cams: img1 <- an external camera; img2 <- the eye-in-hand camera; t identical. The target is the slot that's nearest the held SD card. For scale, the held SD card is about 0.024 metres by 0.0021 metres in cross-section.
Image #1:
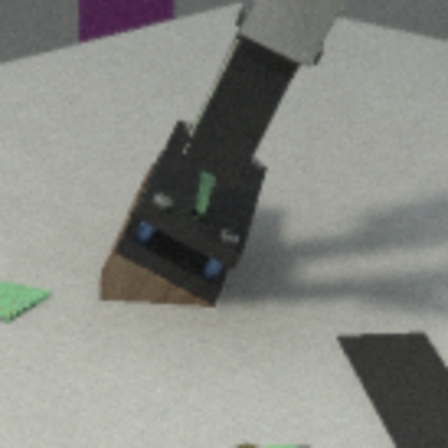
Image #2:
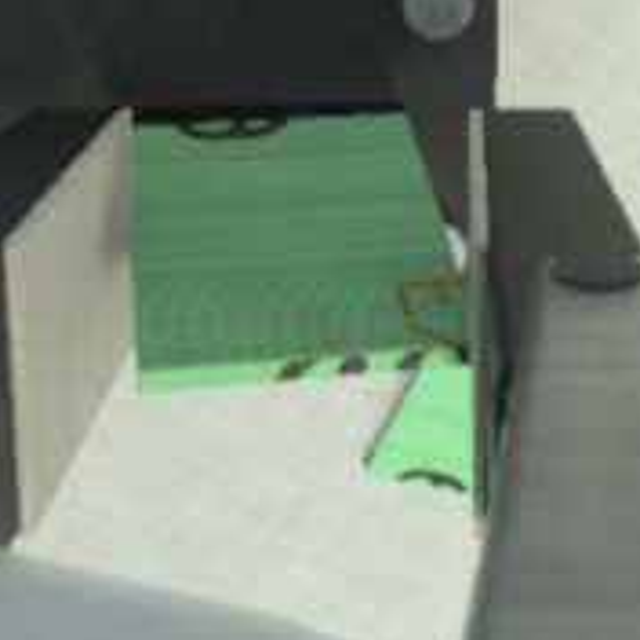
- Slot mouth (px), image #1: (202, 205)
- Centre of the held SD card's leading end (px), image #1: (204, 201)
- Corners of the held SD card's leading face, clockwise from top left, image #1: (207, 184), (213, 185), (202, 219), (195, 218)
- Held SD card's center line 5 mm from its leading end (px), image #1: (206, 186)
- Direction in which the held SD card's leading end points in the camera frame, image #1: [-0.16, 0.87, 0.47]
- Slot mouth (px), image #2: (255, 125)
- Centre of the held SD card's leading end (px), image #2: (267, 129)
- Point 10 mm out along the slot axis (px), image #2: (251, 150)
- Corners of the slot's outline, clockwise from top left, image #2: (107, 107), (399, 105), (399, 143), (108, 145)
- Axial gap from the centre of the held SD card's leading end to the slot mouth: 1.9 mm
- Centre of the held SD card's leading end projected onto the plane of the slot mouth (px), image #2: (267, 125)
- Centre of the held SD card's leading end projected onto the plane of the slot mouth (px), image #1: (201, 206)
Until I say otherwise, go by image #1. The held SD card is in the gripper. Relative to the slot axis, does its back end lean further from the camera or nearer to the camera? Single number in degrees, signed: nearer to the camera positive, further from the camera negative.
8
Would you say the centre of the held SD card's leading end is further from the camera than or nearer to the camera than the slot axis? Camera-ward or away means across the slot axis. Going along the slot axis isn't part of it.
Nearer
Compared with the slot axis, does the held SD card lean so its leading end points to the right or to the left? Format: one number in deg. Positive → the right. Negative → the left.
19
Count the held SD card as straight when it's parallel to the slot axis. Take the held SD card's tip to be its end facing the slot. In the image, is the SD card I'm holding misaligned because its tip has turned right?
Yes
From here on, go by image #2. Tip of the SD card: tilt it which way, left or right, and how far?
7° to the right
